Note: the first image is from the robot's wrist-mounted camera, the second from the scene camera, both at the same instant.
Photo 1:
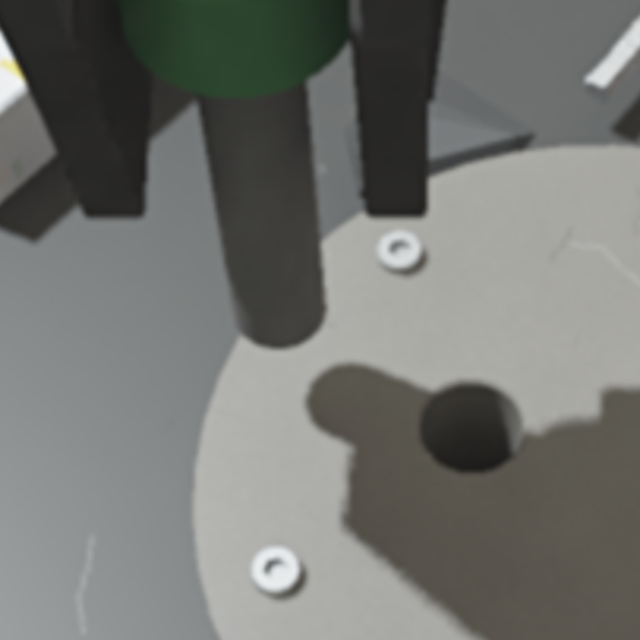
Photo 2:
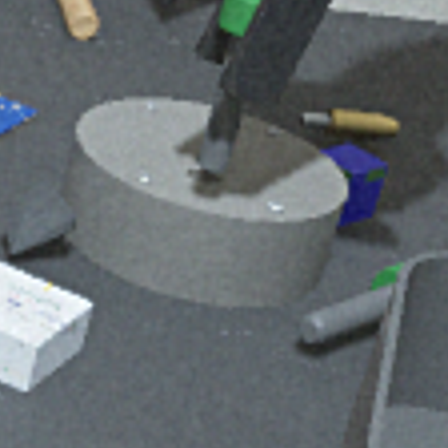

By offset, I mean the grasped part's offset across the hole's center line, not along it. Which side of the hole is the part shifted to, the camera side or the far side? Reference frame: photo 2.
The camera side, 21.2 mm.
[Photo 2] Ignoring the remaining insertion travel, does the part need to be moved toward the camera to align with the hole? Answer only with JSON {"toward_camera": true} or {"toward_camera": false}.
{"toward_camera": false}
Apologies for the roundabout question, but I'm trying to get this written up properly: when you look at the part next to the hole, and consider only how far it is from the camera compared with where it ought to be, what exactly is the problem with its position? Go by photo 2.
It's too close to the camera
